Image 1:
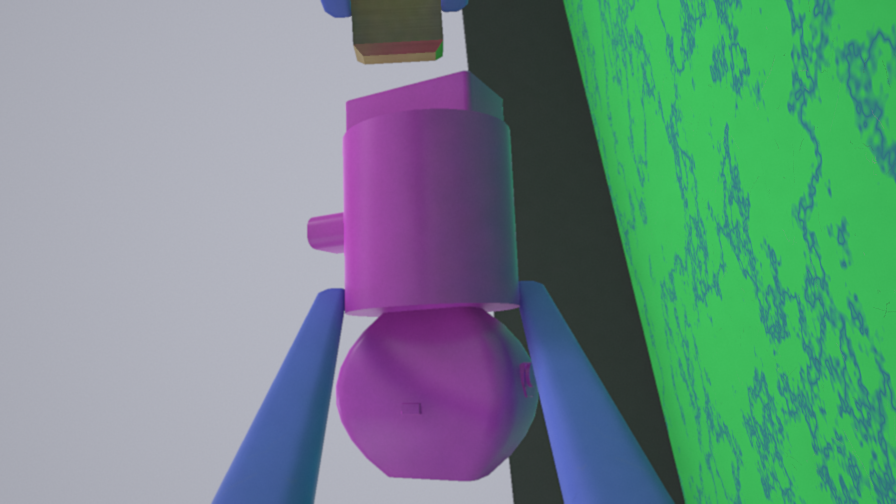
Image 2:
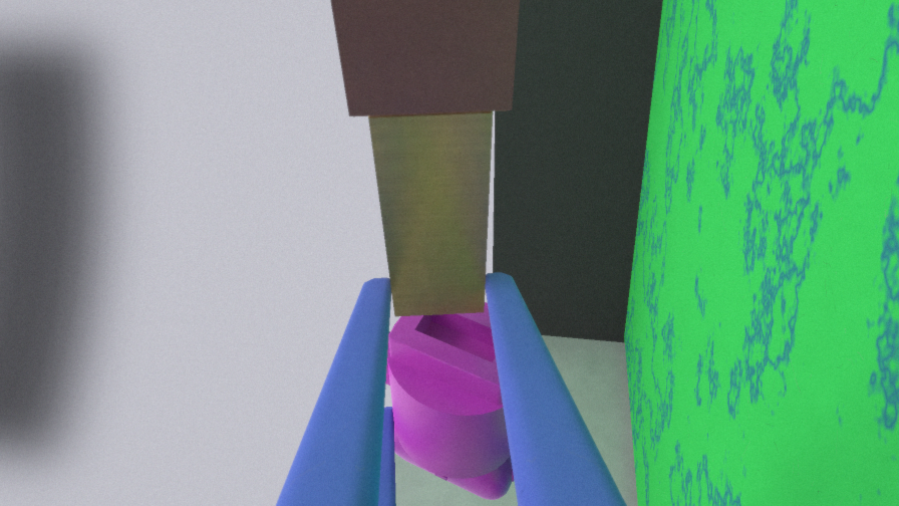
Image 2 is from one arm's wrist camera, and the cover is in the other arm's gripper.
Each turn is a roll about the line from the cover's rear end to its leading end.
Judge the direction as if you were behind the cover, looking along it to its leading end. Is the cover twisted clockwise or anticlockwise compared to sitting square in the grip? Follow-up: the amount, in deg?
Anticlockwise, 28.6°

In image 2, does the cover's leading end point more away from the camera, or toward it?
Toward

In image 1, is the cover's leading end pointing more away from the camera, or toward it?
Away
